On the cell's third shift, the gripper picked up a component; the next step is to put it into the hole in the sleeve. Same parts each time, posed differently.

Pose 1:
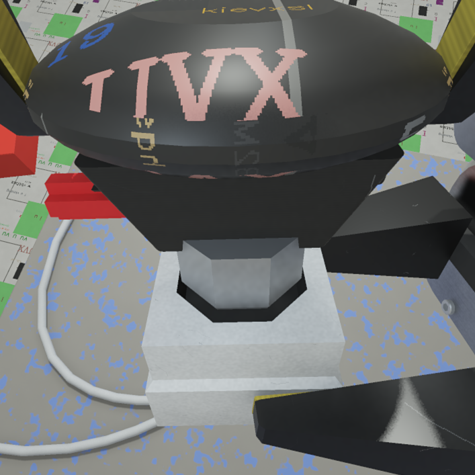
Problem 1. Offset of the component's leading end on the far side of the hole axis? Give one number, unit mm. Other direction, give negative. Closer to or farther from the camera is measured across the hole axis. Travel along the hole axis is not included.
0.0
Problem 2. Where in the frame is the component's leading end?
(241, 266)

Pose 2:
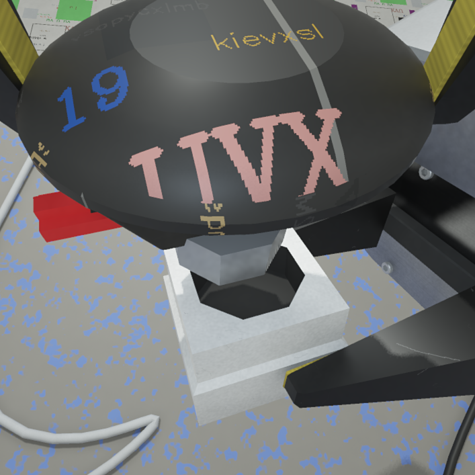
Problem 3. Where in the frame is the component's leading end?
(226, 237)
